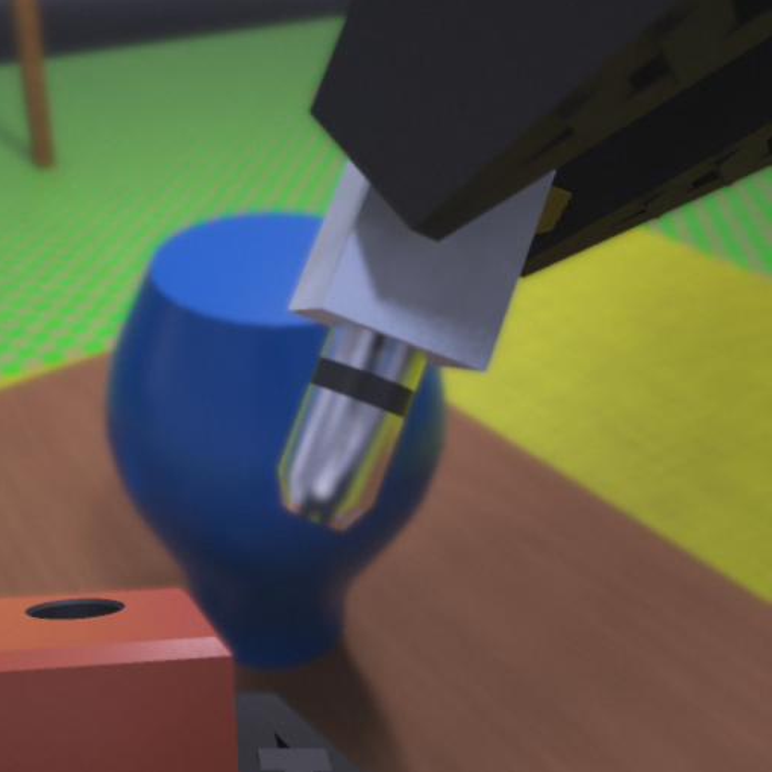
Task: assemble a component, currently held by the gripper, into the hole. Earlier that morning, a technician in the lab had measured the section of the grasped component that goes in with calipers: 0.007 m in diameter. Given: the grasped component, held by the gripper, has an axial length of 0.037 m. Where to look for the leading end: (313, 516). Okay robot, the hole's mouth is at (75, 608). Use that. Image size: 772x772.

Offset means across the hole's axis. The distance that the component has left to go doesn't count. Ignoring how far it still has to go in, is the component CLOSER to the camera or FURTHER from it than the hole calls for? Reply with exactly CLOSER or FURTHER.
CLOSER

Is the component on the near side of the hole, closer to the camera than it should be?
Yes

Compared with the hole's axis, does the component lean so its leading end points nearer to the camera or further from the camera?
further

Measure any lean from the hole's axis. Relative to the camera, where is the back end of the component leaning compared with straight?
Toward the camera

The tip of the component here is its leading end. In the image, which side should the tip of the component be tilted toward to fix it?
Right

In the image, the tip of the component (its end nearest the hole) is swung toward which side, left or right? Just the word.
left

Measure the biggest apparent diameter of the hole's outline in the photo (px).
91

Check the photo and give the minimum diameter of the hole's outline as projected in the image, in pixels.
18

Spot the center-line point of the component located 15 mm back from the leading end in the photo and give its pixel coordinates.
(386, 319)

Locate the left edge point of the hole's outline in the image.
(30, 610)

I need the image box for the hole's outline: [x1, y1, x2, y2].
[29, 599, 120, 618]

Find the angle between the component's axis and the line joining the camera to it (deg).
82.8

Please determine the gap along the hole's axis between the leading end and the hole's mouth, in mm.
8.1

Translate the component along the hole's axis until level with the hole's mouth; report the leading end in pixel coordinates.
(320, 634)

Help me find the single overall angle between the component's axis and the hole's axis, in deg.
23.9
